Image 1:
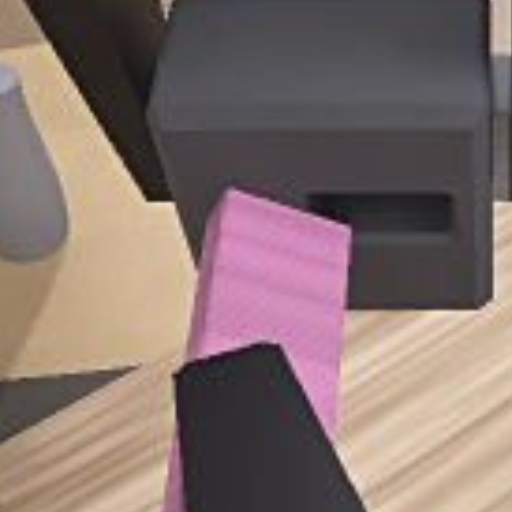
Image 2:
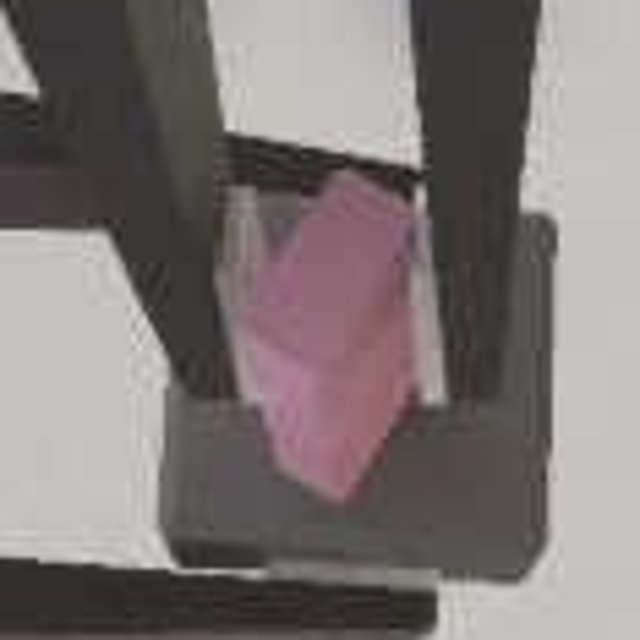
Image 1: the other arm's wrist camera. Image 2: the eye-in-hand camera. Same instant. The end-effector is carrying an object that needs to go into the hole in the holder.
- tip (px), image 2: [349, 420]
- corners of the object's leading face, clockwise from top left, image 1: [226, 187], [354, 228], [328, 263], [204, 225]
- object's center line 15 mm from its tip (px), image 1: [264, 339]
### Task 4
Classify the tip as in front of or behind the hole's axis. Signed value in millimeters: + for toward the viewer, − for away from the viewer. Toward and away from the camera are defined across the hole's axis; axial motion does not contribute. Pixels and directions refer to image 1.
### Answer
-2.8
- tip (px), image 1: [278, 226]
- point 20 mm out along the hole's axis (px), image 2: [348, 241]
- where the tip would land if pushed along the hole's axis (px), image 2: [349, 421]
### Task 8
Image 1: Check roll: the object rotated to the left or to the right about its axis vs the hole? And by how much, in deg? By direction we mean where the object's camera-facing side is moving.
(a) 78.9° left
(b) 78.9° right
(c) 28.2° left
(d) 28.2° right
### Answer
d
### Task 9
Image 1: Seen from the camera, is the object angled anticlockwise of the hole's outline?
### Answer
No
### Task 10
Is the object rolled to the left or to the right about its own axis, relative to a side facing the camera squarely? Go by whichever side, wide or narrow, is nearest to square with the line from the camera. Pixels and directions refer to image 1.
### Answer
right
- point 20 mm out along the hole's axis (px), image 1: [369, 377]
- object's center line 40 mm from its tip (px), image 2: [331, 290]
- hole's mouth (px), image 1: [379, 218]
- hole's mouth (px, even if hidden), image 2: [345, 309]
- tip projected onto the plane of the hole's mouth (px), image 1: [279, 223]
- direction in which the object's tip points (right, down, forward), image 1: [0.00, -0.77, 0.63]
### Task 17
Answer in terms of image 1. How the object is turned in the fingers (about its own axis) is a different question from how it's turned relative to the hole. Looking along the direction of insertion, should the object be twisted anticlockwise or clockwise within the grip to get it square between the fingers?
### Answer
anticlockwise
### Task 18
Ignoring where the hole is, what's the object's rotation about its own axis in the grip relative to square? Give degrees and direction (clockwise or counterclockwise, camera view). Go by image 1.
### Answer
28.8° clockwise
